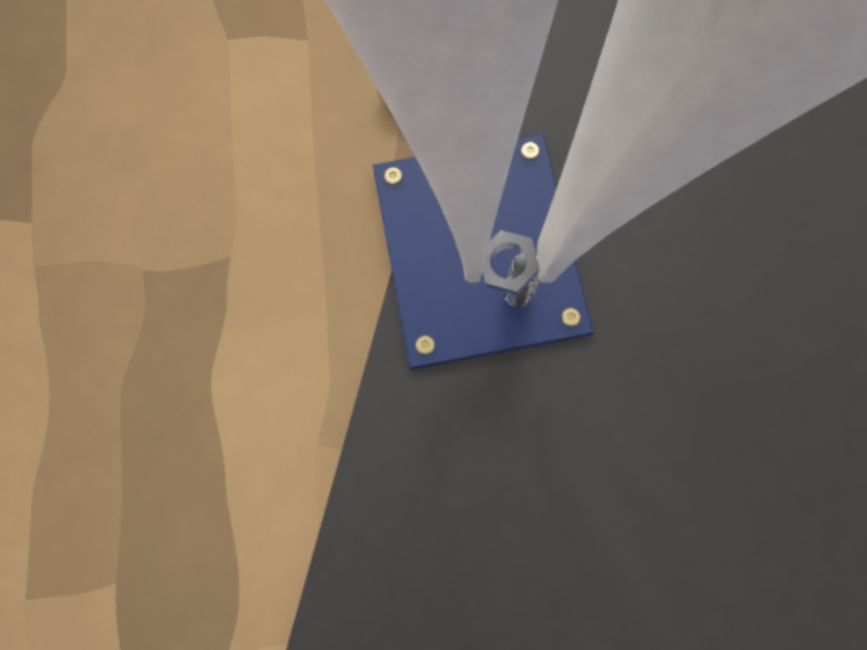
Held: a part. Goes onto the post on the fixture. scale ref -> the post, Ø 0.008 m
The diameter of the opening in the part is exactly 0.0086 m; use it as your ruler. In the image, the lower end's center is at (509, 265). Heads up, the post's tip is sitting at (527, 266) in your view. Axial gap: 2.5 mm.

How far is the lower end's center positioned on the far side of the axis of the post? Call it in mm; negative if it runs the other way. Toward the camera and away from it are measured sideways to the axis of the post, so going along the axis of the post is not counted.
-2.1
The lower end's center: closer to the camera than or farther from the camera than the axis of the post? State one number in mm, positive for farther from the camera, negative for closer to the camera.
-2.1
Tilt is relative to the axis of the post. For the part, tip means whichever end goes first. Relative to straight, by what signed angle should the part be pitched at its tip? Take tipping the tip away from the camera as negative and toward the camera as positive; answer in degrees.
+10°
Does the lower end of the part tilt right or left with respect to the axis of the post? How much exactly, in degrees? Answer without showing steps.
4° right
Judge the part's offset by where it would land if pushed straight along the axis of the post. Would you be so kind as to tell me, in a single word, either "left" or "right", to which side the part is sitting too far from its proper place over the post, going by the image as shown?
left
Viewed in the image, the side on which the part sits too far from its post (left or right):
Left
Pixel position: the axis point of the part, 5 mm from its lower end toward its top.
(508, 262)
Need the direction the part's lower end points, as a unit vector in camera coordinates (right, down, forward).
[0.13, 0.09, 0.99]
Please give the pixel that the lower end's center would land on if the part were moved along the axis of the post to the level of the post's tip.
(508, 268)
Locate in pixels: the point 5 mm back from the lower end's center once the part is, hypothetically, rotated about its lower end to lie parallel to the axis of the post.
(511, 259)
